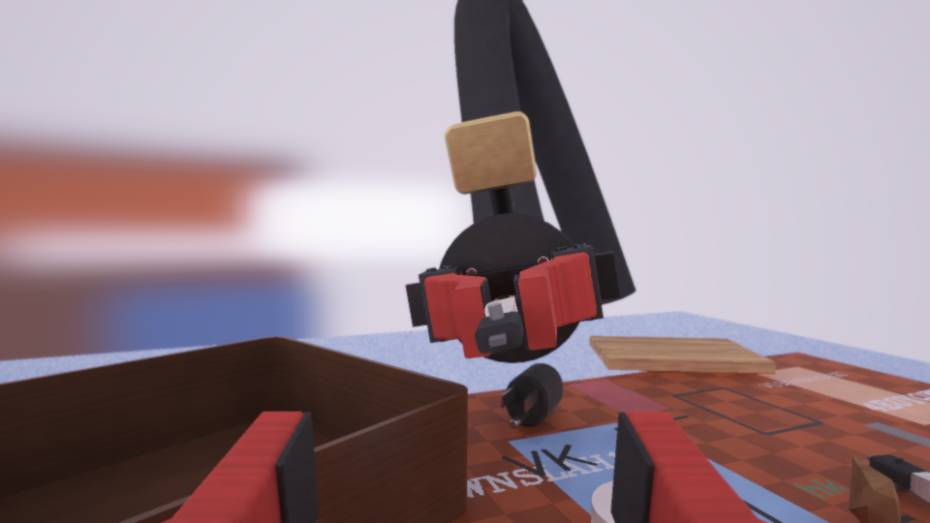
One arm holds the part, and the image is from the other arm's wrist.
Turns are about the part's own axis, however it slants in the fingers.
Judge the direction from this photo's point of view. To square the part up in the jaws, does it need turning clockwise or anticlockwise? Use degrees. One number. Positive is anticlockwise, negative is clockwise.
-4.0
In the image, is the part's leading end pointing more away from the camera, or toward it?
toward
